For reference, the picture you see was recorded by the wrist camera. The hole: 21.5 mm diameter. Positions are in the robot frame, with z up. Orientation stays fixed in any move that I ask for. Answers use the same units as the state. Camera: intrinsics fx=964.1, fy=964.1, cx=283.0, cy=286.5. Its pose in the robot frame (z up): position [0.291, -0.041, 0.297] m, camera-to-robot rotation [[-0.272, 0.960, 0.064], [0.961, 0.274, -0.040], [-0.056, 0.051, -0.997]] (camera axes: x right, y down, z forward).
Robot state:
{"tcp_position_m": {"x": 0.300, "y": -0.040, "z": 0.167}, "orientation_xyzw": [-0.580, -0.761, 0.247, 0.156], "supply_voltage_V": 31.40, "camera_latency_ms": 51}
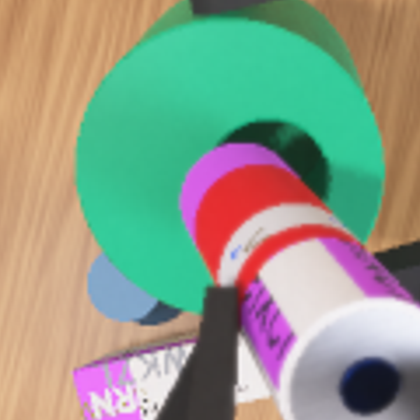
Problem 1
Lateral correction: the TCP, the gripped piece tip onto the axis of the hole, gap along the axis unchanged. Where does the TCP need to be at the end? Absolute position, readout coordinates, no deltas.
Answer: {"x": 0.296, "y": -0.035, "z": 0.168}
